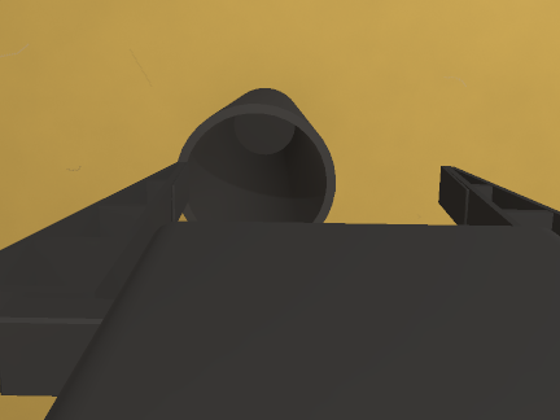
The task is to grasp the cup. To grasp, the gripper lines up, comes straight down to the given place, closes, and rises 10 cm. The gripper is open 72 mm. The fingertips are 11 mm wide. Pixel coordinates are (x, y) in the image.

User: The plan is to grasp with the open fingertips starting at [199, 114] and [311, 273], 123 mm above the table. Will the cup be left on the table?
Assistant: Yes
